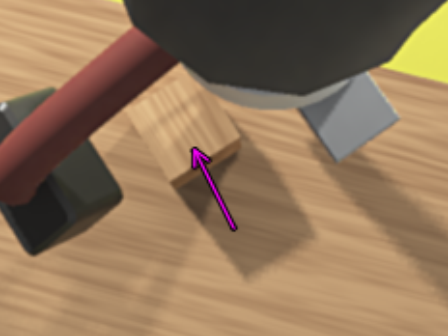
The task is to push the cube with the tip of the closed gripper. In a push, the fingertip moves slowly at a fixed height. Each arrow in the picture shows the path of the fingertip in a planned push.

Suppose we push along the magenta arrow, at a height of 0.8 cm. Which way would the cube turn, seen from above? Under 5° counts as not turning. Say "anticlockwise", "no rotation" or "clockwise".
no rotation

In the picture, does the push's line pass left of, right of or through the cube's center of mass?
Through it

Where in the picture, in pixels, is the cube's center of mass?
(185, 130)

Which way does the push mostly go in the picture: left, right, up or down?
up

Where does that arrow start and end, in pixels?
From (234, 228) to (194, 150)
